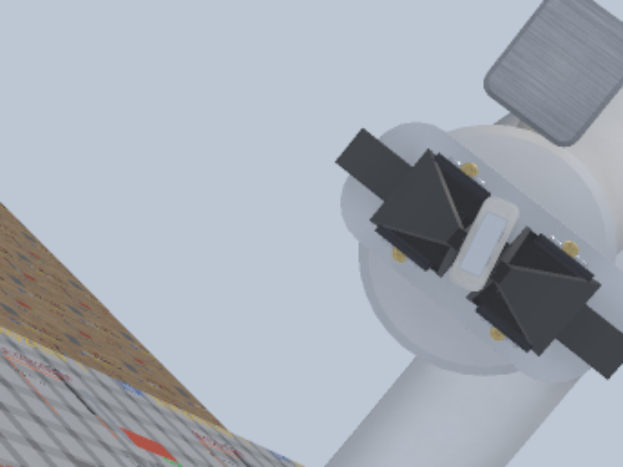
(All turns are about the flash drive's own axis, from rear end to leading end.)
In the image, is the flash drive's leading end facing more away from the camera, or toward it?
toward
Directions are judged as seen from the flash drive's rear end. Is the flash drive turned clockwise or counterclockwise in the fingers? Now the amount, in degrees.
clockwise, 14°
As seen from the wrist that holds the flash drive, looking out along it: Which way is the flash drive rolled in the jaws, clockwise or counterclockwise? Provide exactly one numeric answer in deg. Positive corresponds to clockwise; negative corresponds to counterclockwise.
14
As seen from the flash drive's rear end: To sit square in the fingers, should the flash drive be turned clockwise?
no
